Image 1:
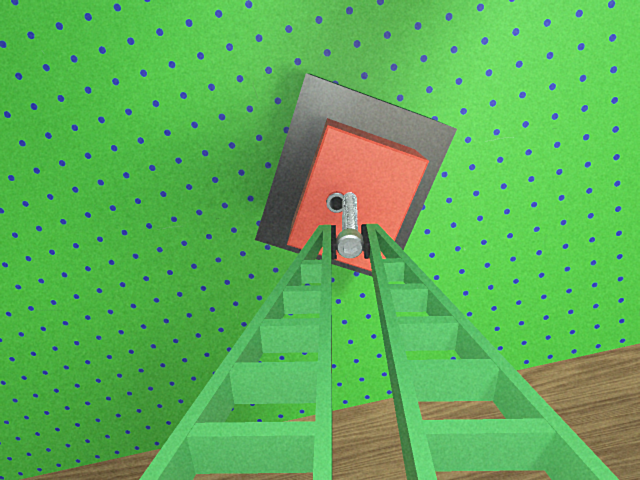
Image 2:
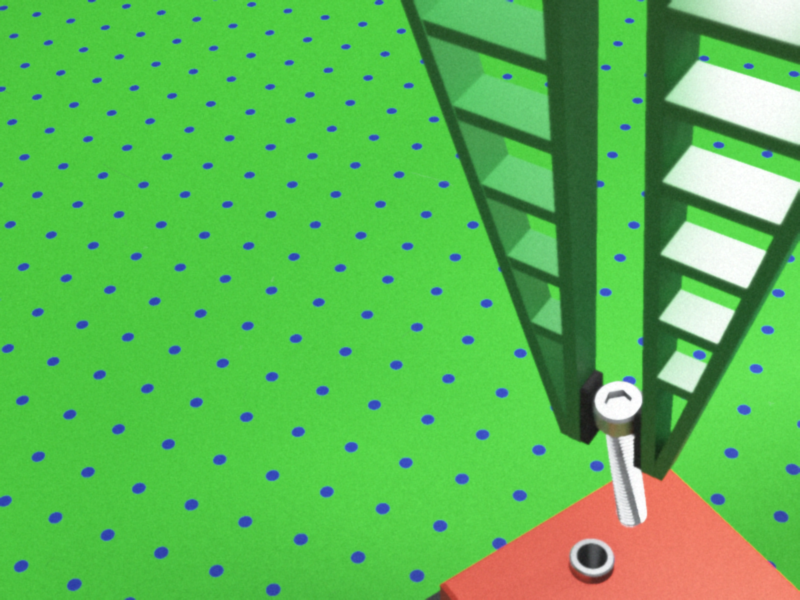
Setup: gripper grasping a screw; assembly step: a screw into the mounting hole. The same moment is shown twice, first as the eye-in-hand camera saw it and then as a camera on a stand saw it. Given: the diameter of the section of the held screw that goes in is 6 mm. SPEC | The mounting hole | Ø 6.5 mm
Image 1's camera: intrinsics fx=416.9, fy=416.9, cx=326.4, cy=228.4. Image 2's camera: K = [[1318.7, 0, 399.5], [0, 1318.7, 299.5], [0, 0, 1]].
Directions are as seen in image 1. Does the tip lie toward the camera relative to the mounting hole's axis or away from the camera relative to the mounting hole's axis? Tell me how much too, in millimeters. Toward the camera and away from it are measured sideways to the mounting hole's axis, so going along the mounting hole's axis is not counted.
Toward, 4.9 mm
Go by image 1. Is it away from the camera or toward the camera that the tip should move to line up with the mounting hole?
Away
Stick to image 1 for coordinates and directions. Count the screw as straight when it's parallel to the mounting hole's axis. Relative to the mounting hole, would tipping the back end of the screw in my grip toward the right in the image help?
Yes
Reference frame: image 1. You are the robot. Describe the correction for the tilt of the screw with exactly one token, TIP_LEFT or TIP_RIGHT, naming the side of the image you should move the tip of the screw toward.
TIP_LEFT
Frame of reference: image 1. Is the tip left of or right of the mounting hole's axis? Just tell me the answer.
Right
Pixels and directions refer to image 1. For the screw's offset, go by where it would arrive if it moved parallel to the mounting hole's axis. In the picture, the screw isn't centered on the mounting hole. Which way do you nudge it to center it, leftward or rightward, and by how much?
Leftward, 5.9 mm
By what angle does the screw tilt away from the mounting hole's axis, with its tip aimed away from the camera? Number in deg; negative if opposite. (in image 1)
-8
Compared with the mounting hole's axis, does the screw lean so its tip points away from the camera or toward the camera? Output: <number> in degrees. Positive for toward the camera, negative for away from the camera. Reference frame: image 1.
8
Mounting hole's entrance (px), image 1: [336, 203]
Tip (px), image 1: [349, 198]
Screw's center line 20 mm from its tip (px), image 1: [349, 220]
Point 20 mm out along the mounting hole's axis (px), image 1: [338, 217]
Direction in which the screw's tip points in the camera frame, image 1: [0.05, -0.48, 0.88]
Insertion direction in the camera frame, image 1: [-0.01, -0.35, 0.94]
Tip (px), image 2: [631, 515]
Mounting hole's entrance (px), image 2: [592, 556]
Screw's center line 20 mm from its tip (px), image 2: [625, 461]
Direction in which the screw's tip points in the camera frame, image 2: [0.19, 0.64, 0.75]
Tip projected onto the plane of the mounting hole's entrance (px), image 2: [627, 549]
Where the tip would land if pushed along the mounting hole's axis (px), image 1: [348, 190]
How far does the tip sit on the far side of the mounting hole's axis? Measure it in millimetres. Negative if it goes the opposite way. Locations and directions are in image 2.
2.9
